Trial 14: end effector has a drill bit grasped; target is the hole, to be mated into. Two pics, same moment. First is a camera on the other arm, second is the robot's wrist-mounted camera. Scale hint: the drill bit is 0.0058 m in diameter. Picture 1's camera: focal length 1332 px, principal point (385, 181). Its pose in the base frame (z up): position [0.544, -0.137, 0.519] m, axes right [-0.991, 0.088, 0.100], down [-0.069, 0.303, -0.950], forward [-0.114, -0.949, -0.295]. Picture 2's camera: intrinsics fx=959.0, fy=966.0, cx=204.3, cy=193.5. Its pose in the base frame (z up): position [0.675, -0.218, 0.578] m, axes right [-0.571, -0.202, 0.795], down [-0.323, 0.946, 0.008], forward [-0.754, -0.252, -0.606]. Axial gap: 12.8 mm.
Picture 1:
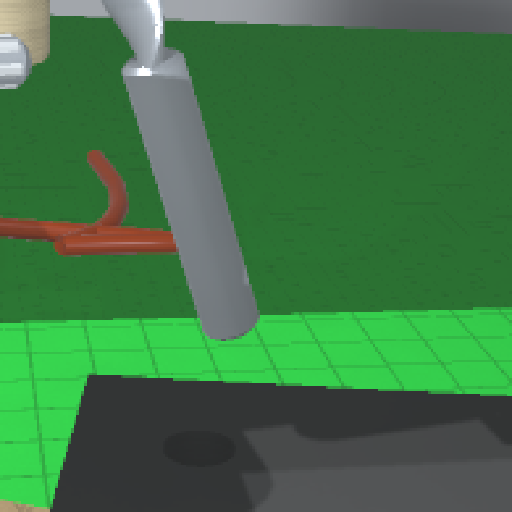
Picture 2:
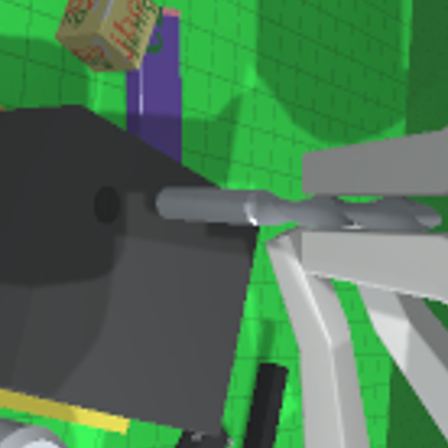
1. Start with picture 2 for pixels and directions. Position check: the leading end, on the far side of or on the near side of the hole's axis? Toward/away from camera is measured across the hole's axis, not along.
far side

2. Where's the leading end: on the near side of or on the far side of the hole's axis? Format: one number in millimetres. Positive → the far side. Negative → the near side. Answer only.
+3

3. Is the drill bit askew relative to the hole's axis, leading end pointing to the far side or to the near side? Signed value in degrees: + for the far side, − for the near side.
+19

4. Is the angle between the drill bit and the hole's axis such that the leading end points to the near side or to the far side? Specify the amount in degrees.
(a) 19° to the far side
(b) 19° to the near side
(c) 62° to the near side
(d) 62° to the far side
a

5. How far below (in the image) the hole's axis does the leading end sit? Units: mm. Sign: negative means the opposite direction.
-1
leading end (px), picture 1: (232, 327)
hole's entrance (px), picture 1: (199, 448)
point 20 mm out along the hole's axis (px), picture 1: (211, 264)
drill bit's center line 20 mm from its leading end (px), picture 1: (178, 148)
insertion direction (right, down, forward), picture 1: [-0.10, 0.95, 0.29]
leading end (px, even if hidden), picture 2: (168, 203)
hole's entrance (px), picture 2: (107, 205)
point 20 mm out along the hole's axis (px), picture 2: (189, 207)
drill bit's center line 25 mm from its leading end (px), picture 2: (246, 206)
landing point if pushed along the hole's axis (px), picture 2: (117, 202)
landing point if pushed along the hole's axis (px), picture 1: (224, 442)

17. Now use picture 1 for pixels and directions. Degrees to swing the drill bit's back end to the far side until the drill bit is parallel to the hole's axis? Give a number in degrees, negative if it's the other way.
+7

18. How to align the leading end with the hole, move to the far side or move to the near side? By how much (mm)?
1 mm to the near side

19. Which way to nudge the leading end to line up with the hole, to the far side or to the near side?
near side
